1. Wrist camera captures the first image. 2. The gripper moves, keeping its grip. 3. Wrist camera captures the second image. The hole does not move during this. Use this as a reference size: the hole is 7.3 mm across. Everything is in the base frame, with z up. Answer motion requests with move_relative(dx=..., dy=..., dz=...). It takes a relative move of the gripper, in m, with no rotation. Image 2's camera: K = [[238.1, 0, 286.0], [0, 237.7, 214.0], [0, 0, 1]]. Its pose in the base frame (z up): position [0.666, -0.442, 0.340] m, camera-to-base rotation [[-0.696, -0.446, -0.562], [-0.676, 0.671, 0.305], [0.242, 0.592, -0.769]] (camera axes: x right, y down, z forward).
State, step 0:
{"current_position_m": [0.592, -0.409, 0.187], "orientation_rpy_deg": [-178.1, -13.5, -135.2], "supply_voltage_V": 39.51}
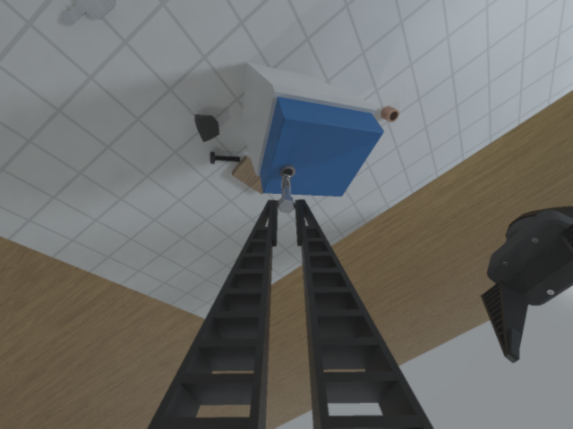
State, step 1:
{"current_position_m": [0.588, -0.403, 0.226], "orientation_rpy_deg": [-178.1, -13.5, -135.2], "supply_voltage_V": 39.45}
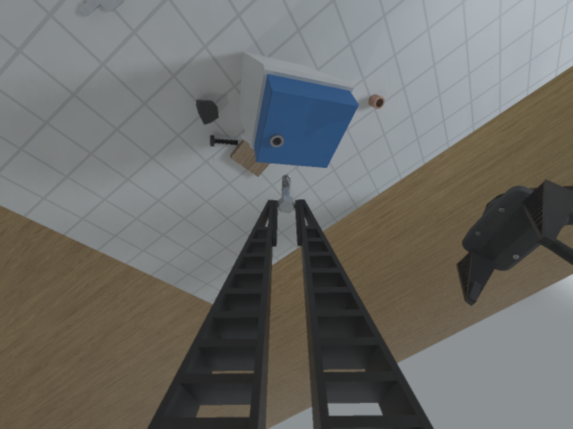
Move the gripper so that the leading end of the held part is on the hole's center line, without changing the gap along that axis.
move_relative(dx=0.000, dy=0.000, dz=0.000)
